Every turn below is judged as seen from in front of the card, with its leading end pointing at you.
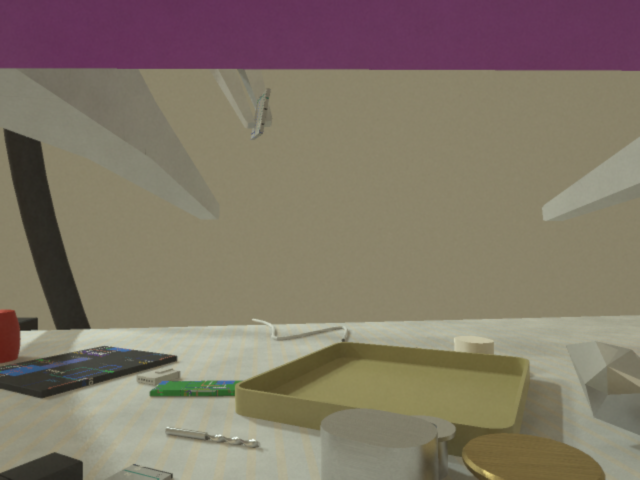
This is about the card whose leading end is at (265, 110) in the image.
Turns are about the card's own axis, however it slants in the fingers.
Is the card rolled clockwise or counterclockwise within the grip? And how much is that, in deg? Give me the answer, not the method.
18.7° clockwise
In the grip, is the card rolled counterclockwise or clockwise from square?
clockwise
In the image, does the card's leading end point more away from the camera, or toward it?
toward
